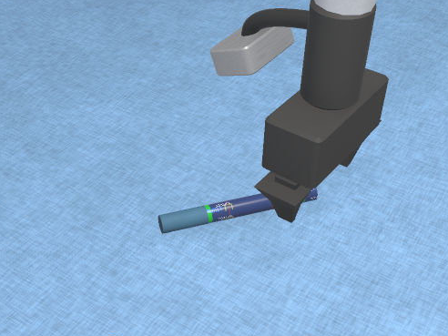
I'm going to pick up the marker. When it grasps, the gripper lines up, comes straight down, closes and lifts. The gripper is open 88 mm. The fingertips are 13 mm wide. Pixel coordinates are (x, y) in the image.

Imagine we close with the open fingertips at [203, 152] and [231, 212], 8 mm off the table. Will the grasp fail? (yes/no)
yes
